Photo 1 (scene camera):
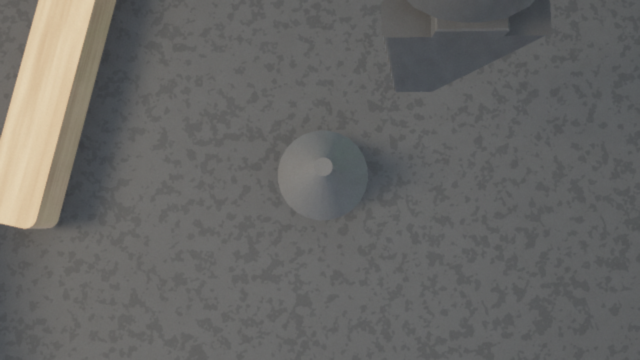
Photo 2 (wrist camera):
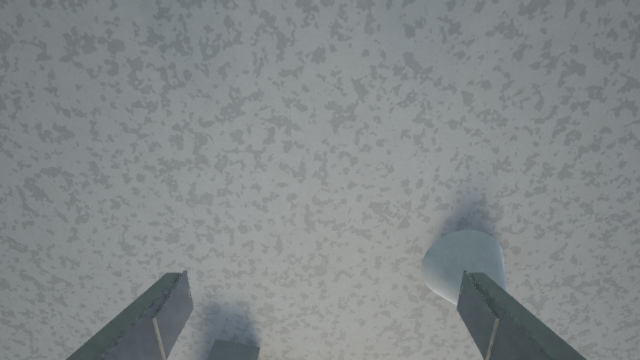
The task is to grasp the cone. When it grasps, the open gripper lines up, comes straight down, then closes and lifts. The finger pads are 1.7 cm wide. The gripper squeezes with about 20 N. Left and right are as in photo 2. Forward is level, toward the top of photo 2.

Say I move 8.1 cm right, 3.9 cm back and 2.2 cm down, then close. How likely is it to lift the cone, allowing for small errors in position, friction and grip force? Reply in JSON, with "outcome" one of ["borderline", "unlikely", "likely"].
{"outcome": "unlikely"}

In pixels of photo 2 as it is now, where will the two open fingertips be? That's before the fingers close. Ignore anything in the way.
(393, 326) and (600, 326)

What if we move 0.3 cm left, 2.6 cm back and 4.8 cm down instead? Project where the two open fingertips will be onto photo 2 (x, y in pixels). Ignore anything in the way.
(229, 267) and (408, 267)

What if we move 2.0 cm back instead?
(198, 332) and (451, 333)

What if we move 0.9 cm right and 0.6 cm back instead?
(216, 303) and (481, 304)

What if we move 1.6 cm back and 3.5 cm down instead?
(226, 266) and (424, 266)

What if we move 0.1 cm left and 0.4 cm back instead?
(188, 299) and (454, 299)

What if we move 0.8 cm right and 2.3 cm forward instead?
(203, 233) and (494, 232)

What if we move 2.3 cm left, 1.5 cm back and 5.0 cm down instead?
(190, 248) and (372, 248)
